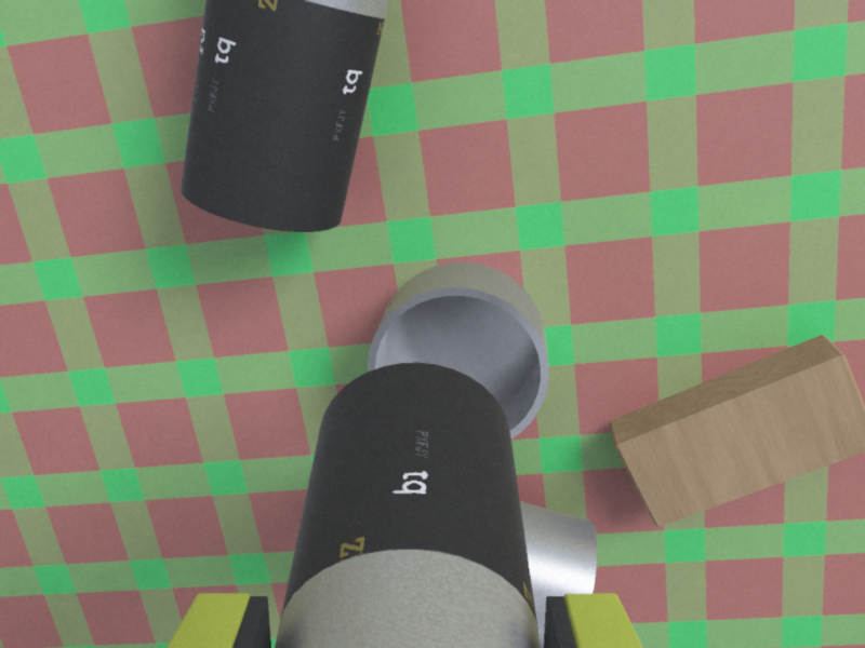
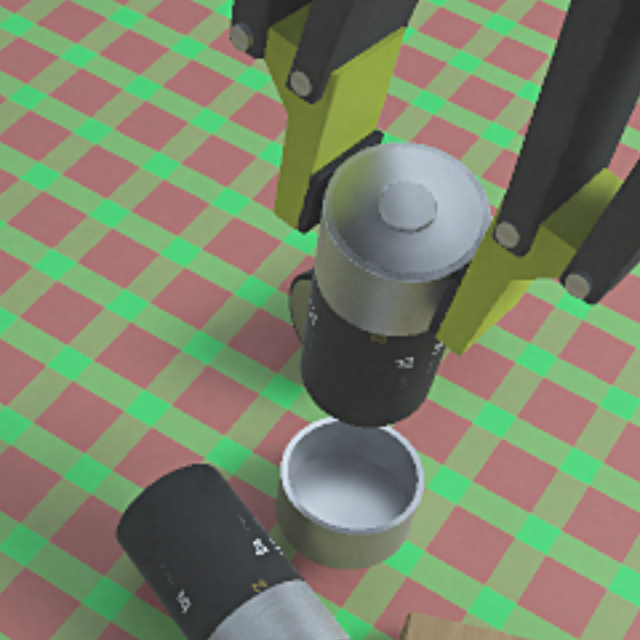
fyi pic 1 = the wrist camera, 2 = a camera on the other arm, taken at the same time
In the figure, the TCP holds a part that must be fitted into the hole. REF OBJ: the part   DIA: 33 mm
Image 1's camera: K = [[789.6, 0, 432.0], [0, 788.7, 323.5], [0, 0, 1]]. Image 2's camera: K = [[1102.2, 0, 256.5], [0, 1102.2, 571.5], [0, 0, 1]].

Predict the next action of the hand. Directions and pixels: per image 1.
Tilt the part's back end 7° left and 7° to the near side, pivoting on its tip. Shift the part 5.5 mm right and 2.7 mm to the far side. Then slide it straight in.
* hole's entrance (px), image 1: (457, 373)
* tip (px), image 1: (415, 442)
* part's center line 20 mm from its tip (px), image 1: (412, 524)
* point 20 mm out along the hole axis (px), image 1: (450, 416)
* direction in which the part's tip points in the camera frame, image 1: [0.00, -0.49, 0.87]
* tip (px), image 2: (366, 368)
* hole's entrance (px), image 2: (352, 473)
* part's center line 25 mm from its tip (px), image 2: (381, 312)
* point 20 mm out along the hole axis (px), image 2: (363, 429)
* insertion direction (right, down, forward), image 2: [-0.06, 0.49, 0.87]
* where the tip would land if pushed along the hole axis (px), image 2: (347, 455)
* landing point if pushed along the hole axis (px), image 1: (434, 357)
